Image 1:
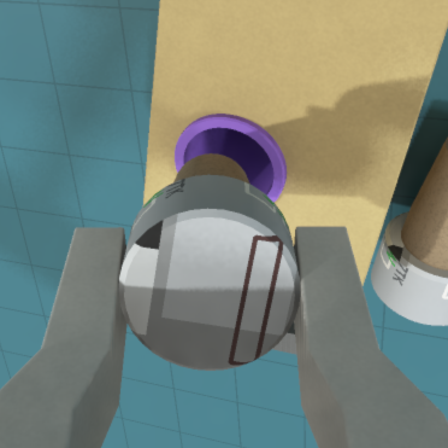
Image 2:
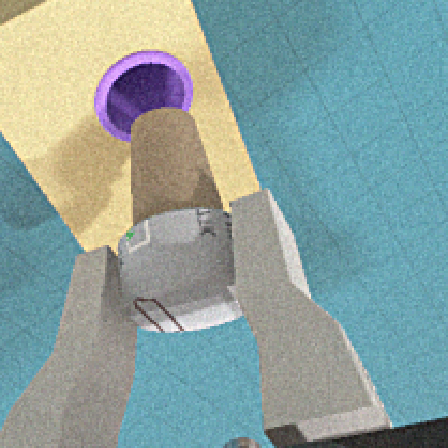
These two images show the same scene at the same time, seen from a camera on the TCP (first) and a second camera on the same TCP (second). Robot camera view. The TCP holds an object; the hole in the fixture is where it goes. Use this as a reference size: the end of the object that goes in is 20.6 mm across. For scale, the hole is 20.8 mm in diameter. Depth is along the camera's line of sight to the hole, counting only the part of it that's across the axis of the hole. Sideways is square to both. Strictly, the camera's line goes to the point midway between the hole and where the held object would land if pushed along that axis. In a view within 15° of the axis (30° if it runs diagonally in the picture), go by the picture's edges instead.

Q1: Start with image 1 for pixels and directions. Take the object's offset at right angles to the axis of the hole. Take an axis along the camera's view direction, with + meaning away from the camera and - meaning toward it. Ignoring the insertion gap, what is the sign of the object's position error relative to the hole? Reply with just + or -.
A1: -
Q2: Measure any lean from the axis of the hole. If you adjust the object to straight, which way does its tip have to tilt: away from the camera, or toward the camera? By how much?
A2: Toward the camera, 21 degrees
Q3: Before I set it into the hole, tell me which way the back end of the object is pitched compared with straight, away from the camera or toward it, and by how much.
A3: Toward the camera by 21°
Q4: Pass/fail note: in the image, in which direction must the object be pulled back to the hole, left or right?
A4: Right
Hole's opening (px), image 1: (228, 168)
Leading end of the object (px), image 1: (211, 189)
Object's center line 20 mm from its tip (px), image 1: (210, 227)
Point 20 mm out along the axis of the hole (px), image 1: (197, 222)
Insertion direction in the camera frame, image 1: [0.35, -0.58, 0.73]
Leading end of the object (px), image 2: (162, 127)
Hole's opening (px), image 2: (145, 100)
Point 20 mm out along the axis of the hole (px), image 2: (170, 142)
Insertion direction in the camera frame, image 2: [-0.29, -0.61, 0.74]
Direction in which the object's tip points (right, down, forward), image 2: [-0.13, -0.87, 0.47]
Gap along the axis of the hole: 11 mm
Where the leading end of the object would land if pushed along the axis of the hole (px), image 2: (149, 105)
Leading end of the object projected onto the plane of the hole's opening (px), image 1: (227, 161)
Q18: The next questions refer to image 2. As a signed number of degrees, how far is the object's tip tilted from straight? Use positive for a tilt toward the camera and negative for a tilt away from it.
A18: +17°
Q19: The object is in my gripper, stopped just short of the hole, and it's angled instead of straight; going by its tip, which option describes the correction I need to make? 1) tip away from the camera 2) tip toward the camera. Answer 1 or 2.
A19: 1
